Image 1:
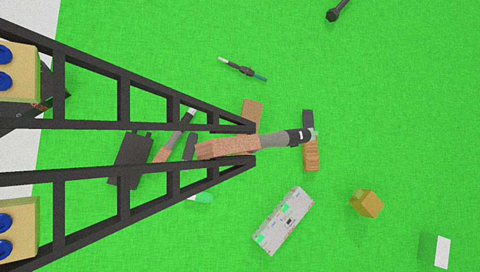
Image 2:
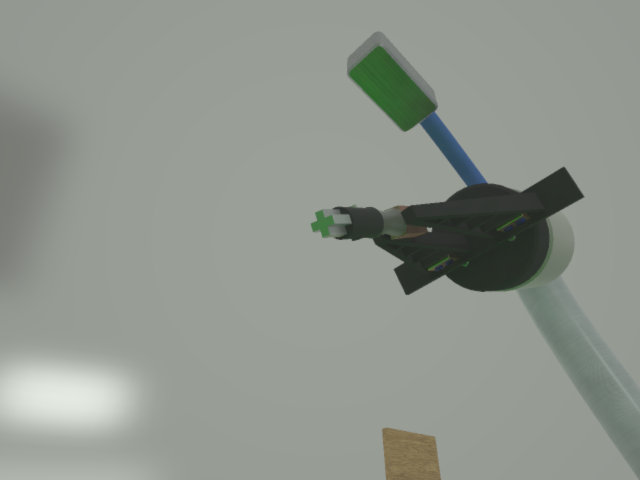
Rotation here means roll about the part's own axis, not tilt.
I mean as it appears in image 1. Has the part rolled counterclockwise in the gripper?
Yes
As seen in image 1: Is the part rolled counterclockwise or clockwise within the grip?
Counterclockwise
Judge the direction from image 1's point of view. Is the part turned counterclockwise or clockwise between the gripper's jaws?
Counterclockwise
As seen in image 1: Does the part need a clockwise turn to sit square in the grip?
Yes
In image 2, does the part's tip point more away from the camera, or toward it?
Toward
